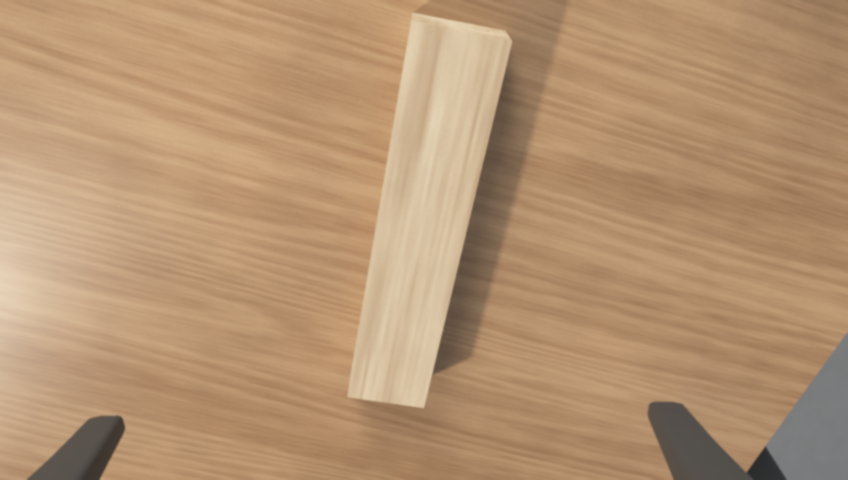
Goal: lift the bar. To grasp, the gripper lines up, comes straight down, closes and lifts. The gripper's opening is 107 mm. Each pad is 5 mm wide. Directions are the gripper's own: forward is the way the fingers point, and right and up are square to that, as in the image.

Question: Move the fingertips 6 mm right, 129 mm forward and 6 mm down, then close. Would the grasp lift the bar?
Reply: Yes.
